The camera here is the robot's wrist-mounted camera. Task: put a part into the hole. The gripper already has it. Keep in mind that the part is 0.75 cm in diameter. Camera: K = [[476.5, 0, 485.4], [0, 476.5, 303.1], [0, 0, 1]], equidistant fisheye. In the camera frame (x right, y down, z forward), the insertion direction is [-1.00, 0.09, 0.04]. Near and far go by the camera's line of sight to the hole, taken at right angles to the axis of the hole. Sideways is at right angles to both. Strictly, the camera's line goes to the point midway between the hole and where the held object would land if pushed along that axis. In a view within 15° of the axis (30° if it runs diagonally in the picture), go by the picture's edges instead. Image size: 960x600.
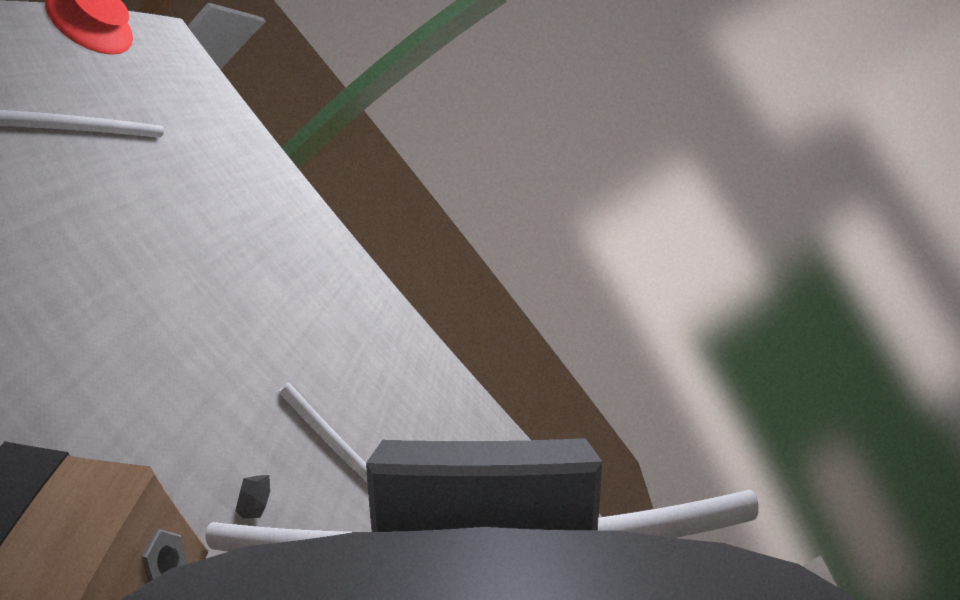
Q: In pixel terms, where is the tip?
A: [213, 535]
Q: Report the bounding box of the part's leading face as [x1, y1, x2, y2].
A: [205, 522, 221, 549]
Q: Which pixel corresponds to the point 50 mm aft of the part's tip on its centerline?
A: [391, 547]
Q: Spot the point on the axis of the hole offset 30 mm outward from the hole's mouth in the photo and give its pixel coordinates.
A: [277, 579]
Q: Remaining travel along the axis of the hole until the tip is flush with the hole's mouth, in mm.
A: 0 mm
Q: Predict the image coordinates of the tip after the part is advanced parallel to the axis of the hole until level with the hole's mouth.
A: [213, 535]
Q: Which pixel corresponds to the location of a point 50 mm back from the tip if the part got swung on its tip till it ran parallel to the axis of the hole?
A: [393, 548]
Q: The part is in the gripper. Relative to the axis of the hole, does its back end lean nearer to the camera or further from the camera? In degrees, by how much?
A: Nearer, 2°
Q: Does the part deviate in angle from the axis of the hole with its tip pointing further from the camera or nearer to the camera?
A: Further
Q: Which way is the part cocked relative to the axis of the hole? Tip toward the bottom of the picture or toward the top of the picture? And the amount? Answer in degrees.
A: 0°
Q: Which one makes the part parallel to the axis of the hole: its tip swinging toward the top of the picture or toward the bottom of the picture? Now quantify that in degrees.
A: 0°
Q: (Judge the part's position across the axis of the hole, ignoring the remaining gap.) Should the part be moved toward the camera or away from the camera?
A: toward the camera
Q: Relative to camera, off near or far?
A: Far
